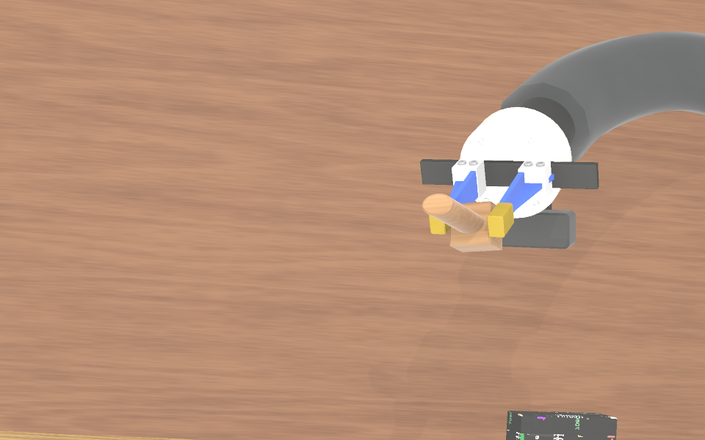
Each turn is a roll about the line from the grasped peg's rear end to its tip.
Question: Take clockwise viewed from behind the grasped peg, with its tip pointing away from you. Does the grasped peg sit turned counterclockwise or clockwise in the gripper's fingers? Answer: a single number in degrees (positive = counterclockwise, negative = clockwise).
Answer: -6
